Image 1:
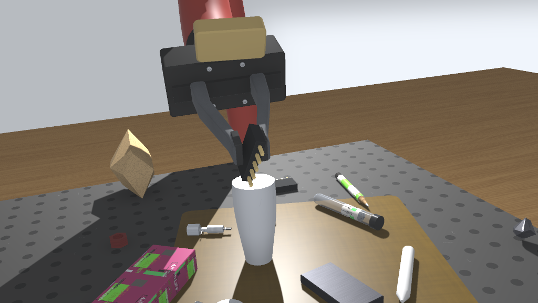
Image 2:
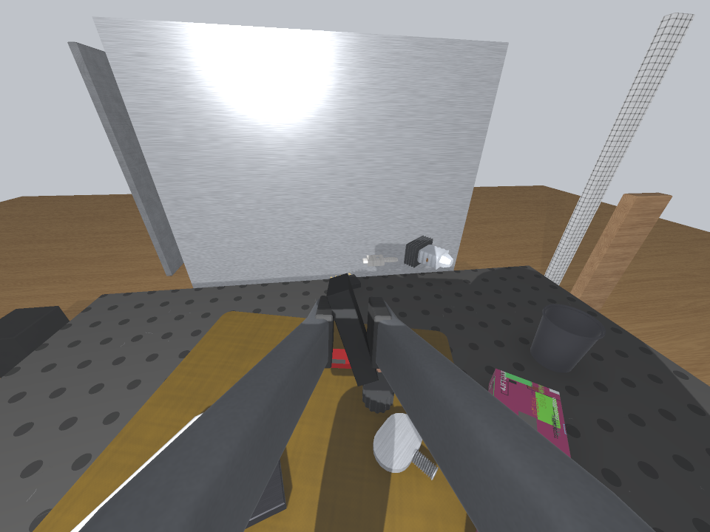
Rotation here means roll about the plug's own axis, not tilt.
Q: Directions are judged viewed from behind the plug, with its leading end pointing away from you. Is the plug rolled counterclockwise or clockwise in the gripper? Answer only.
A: Counterclockwise
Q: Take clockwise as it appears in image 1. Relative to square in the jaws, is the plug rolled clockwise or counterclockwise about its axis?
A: Clockwise
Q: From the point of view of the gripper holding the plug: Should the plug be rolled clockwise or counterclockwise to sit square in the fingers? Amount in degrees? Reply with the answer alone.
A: Clockwise, 20°
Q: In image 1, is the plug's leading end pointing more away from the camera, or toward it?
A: Toward
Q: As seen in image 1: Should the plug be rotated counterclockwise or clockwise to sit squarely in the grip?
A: Counterclockwise
